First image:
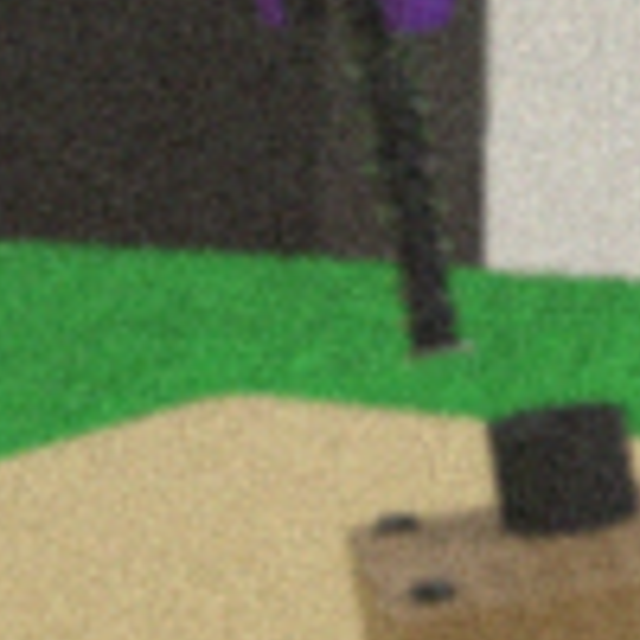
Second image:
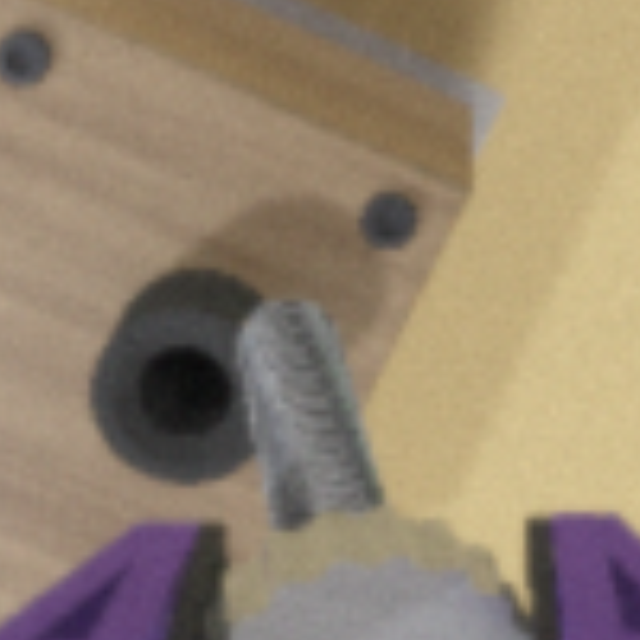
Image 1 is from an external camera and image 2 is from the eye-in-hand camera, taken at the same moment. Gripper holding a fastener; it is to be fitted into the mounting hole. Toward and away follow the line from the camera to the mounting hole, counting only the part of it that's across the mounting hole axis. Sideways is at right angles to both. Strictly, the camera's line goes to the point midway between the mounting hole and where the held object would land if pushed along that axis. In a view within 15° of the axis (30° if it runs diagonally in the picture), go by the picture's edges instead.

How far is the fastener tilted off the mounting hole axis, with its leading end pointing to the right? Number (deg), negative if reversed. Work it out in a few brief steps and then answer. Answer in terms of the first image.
Leading end at [438, 355]
30 mm back along its center line: [386, 84]
If it were straight, that would be at [393, 84]
The difference has a component of 7.8 px to the left
At about 9.25 px/mm, that's 7.8 / 9.25 = 0.8 mm
Its rear end leans asin(0.8 / 30) = 2° that way, so its leading end points to the right
=> +2

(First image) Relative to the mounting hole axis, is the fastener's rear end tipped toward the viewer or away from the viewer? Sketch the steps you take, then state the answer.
If it were straight, the fastener would be seen about 79° from end-on
It's seen about 90° from end-on
Its rear end leans 90 - 79 = 11° away from the viewer, so its leading end points toward the viewer
=> Away

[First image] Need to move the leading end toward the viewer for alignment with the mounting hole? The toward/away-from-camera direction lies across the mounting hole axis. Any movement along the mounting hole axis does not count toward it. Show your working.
The first image: leading end at [438, 355], mounting hole at [554, 417]
The second image: leading end at [288, 342], mounting hole at [181, 398]
Let g be the gap along the axis, d the offset away from the first image's camera, and s the offset to the right in the first image
s ≈ -11.6 mm
In the first image it looks 8.5 mm out along the axis: 0.98 g + 0.2 d = 8.5
In the second image it looks 6.1 mm across the axis (right is positive): 0.99 d - 0.14 s = 6.1
Solving: g = 7.8 mm, d = 4.5 mm
=> Yes

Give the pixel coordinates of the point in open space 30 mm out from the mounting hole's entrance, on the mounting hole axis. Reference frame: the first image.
[512, 147]

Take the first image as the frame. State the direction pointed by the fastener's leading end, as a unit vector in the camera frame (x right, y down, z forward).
[0.17, 0.97, 0.15]

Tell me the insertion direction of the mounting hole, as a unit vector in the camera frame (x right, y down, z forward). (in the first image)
[0.11, 0.94, 0.33]

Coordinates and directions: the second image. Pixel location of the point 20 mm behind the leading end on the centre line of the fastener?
[314, 452]

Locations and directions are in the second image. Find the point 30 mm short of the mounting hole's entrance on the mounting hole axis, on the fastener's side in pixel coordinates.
[124, 548]

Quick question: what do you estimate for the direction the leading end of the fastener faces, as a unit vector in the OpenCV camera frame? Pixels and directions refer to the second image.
[-0.19, -0.49, 0.85]

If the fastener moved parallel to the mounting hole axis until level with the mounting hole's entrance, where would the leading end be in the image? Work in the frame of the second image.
[296, 312]

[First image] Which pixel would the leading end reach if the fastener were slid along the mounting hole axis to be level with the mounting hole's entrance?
[449, 424]

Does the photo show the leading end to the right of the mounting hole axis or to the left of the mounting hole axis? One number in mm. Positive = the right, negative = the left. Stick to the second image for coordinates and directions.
+6.7

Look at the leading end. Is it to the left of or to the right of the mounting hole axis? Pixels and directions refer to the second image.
Right

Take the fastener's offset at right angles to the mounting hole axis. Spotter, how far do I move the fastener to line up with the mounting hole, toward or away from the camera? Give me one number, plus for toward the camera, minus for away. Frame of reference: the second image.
-10.5 mm

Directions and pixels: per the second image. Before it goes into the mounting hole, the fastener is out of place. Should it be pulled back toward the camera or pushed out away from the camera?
Pushed out

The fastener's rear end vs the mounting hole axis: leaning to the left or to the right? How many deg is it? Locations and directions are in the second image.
Right, 11°

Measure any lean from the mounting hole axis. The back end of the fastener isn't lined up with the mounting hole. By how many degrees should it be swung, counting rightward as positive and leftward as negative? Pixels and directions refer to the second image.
-11°
